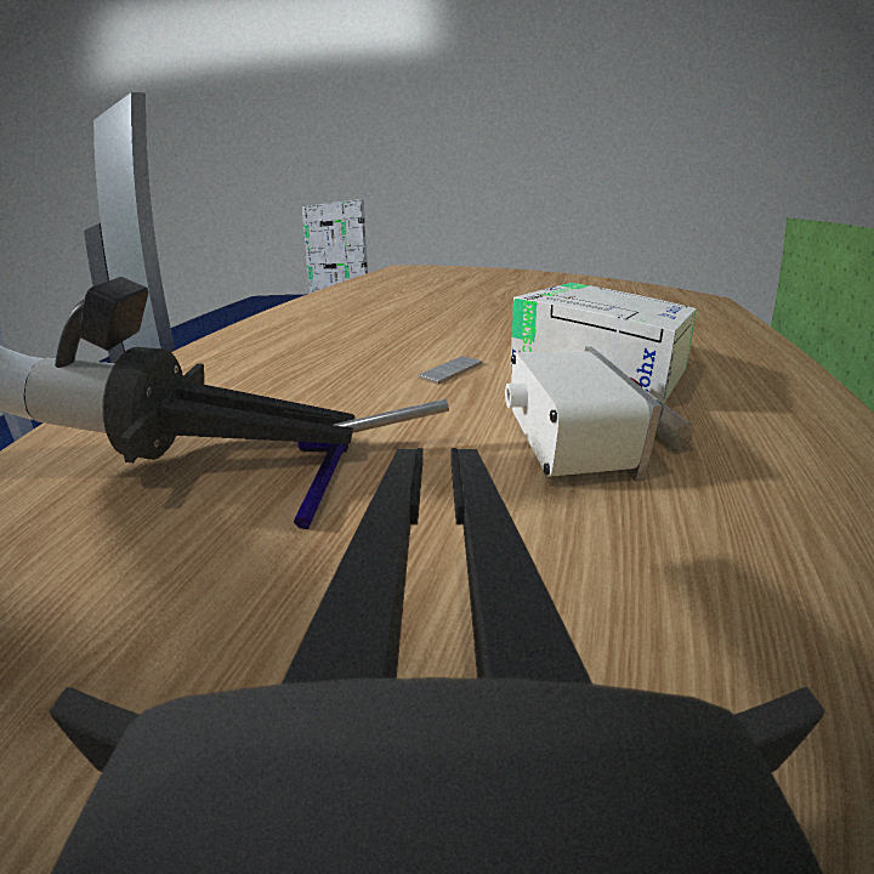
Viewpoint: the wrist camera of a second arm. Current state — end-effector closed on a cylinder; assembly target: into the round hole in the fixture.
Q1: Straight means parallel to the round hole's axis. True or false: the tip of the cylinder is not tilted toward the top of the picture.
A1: False
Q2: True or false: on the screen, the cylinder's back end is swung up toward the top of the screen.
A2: False
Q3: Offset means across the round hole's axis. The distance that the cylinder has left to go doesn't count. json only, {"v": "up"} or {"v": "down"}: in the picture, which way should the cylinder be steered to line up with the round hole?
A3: {"v": "up"}
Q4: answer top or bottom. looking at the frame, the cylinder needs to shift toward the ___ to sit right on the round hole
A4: top
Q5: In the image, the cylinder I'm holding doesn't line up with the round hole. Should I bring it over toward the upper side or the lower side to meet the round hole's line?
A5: upper
